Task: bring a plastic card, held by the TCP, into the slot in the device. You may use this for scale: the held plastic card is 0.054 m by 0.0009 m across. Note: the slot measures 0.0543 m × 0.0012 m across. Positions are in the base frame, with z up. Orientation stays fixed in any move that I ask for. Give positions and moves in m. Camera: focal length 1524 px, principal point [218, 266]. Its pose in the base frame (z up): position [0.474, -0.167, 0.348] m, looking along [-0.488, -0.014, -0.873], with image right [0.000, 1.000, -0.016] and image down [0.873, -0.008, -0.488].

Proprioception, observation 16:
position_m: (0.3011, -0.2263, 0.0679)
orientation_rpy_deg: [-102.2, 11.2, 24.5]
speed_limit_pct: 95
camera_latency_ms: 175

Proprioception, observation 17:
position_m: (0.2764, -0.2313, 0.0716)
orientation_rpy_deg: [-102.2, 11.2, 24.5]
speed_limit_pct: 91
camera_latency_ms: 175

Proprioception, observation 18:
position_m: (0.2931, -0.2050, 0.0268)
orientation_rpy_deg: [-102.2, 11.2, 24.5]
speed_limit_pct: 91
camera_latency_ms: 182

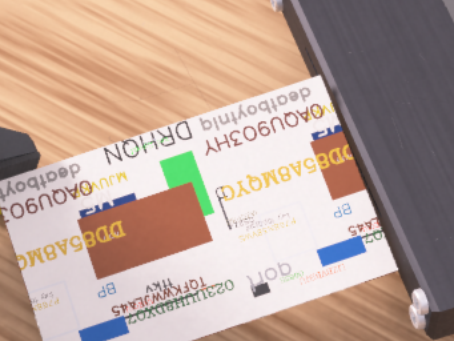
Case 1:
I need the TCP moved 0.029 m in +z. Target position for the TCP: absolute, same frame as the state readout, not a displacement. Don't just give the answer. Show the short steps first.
Now at (0.2931, -0.2050, 0.0268)
Move by (0.0000, 0.0000, 0.0290)
x: 0.2931 + 0.0000 = 0.2931
y: -0.2050 + 0.0000 = -0.2050
z: 0.0268 + 0.0290 = 0.0558
Final answer: (0.2931, -0.2050, 0.0558)
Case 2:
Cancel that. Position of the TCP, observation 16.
(0.3011, -0.2263, 0.0679)
